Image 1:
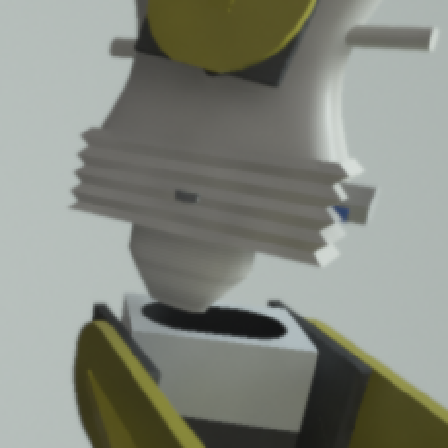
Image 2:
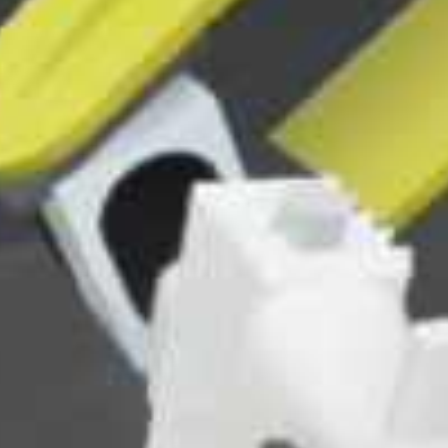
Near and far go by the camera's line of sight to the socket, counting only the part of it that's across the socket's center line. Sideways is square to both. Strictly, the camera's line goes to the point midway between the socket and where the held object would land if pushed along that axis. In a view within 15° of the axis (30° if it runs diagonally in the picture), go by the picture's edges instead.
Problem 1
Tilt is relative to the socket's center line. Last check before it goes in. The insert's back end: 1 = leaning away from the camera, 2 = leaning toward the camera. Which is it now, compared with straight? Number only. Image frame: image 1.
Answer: 1
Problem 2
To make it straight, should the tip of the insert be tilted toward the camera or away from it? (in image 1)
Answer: The tip should be tilted 4° away from the camera.
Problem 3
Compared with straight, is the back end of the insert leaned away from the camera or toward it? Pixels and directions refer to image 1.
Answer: Away from the camera
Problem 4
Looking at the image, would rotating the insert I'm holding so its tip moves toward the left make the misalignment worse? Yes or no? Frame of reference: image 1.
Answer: Yes
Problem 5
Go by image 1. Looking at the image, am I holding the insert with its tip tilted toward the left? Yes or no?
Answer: Yes
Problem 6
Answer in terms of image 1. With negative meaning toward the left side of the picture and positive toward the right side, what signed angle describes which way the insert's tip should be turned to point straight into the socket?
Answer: +3°
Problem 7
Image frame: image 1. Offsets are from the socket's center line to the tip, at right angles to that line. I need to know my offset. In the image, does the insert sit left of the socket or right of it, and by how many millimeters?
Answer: Left of it, 6 mm
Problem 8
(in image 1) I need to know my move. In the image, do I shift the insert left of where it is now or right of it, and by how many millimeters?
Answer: Right of it, 6 mm
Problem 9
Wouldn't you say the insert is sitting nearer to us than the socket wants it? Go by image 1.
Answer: No
